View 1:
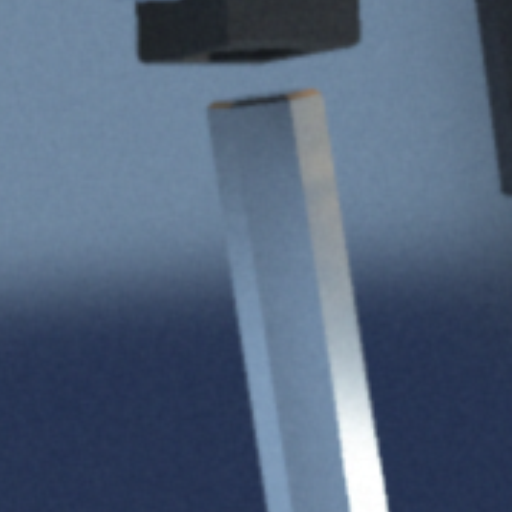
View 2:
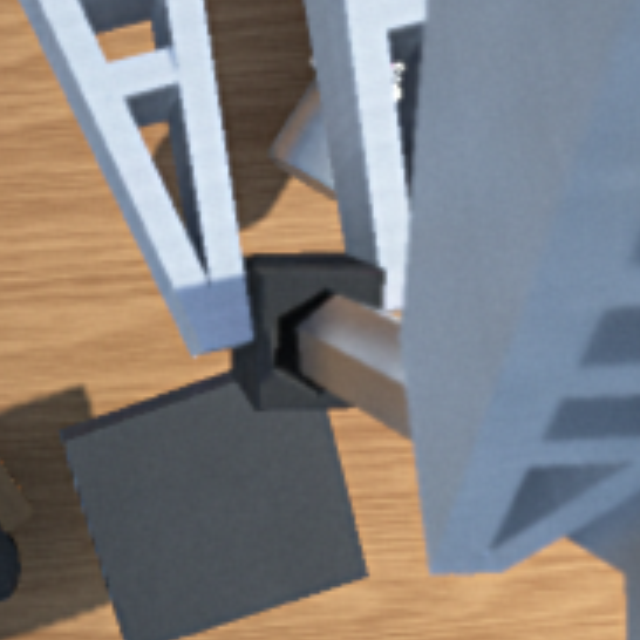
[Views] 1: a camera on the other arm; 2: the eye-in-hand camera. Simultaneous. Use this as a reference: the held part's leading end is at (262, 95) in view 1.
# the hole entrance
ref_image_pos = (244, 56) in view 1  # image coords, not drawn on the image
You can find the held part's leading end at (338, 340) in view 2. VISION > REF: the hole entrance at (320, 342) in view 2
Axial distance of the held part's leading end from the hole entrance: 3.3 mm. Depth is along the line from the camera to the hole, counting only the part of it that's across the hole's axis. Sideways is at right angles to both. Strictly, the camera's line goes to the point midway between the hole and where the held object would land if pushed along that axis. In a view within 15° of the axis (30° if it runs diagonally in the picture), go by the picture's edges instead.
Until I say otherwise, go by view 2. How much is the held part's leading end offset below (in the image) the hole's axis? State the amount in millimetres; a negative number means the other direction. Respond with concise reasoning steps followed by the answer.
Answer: Tip at (338, 340), hole at (320, 342)
Gap along the axis ≈ 3.3 mm
Pushed straight in, it lands at (333, 336)
Its miss has a component of 5.5 px toward the top of the picture
Scale that way ≈ 10.89 px/mm
Offset = 5.5 / 10.89 = 0.5 mm
Answer: -0.5
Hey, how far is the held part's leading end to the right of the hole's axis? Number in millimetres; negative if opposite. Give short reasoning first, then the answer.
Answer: Tip at (338, 340), hole at (320, 342)
Gap along the axis ≈ 3.3 mm
Pushed straight in, it lands at (333, 336)
Its miss has a component of 12.4 px right
Scale that way ≈ 10.84 px/mm
Offset = 12.4 / 10.84 = 1.1 mm
Answer: +1.1
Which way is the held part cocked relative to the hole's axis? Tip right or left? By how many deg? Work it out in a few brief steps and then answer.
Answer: Tip at (338, 340)
10 mm back along its center line: (372, 358)
If it were straight, that would be at (354, 353)
The difference has a component of 18.8 px right
At about 11.81 px/mm, that's 18.8 / 11.81 = 1.6 mm
Its rear end leans asin(1.6 / 10) = 9° that way, so its tip points left
Answer: 9° left
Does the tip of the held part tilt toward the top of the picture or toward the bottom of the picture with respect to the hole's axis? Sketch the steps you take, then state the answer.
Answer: Tip at (338, 340)
10 mm back along its center line: (372, 358)
If it were straight, that would be at (354, 353)
The difference has a component of 5.0 px toward the bottom of the picture
At about 11.8 px/mm, that's 5.0 / 11.8 = 0.4 mm
Its rear end leans asin(0.4 / 10) = 2° that way, so its tip points toward the top of the picture
Answer: Up
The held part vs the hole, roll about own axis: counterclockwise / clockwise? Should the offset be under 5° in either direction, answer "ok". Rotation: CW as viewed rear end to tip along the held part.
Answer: Counterclockwise
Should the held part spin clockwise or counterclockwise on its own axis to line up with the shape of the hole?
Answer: Clockwise
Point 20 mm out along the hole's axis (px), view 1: (254, 301)
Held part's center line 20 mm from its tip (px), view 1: (298, 336)
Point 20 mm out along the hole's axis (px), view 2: (352, 369)
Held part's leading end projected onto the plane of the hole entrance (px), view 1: (260, 55)
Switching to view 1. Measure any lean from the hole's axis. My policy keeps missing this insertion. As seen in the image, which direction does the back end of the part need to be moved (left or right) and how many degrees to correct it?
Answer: Left, 6 degrees
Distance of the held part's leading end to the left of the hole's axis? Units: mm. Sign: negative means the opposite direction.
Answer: -1.2
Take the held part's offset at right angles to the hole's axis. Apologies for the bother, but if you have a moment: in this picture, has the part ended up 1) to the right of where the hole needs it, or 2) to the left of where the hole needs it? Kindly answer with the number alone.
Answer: 1
